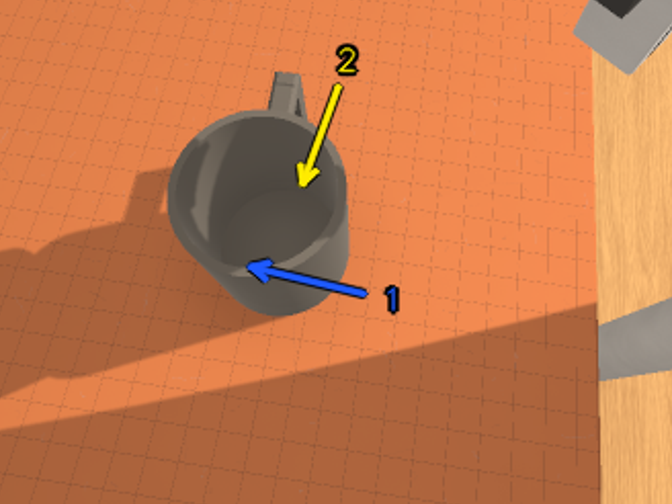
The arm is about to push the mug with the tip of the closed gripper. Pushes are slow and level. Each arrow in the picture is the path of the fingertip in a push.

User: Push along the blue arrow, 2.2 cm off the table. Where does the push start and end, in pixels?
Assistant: From (363, 293) to (251, 266)

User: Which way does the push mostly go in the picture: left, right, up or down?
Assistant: left

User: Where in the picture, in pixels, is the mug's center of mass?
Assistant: (276, 214)

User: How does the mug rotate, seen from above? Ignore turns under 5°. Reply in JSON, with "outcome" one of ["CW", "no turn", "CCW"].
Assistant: {"outcome": "CW"}
